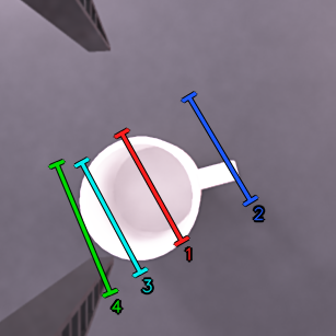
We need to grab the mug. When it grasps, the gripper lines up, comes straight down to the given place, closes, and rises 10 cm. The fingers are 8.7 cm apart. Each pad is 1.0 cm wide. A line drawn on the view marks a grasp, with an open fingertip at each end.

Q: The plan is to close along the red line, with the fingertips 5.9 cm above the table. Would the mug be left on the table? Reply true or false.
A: false
